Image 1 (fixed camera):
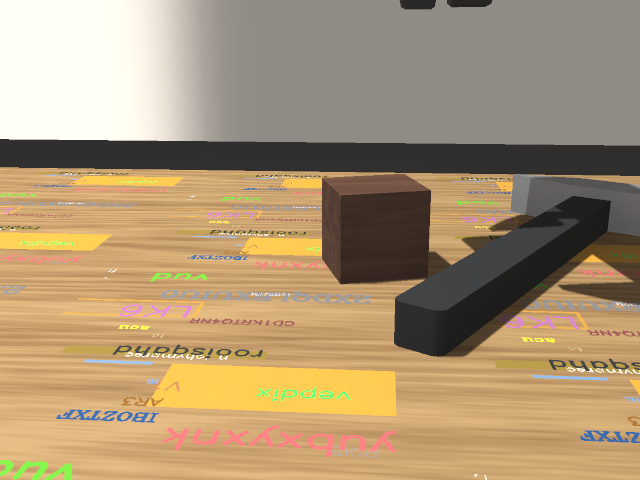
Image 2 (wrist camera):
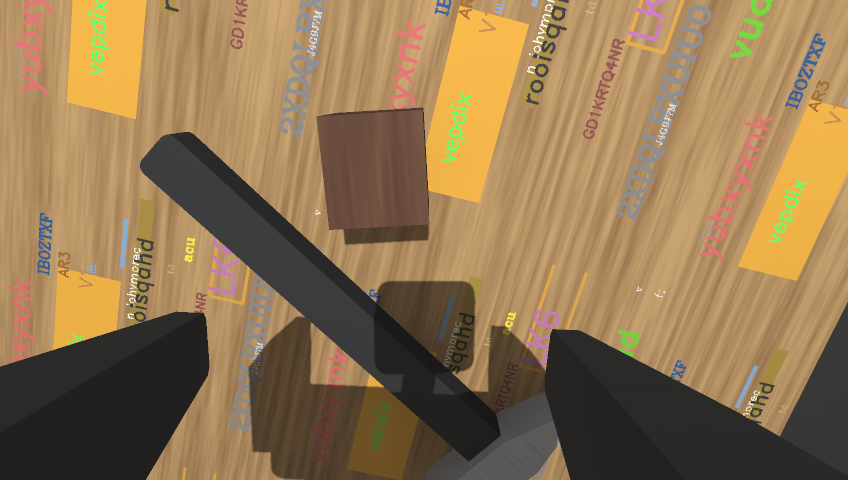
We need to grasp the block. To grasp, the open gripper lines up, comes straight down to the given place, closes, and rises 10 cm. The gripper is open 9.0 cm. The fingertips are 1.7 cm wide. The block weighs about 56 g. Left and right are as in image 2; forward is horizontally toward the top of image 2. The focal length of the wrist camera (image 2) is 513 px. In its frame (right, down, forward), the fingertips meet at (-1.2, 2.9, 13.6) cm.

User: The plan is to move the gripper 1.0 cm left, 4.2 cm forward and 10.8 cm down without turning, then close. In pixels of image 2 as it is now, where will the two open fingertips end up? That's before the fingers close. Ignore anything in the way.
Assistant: (274, 143) and (476, 153)

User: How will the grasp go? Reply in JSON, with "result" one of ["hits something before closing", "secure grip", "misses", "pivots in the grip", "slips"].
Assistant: {"result": "secure grip"}

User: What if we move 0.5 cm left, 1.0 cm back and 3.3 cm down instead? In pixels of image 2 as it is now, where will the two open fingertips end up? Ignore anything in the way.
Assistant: (237, 323) and (507, 336)
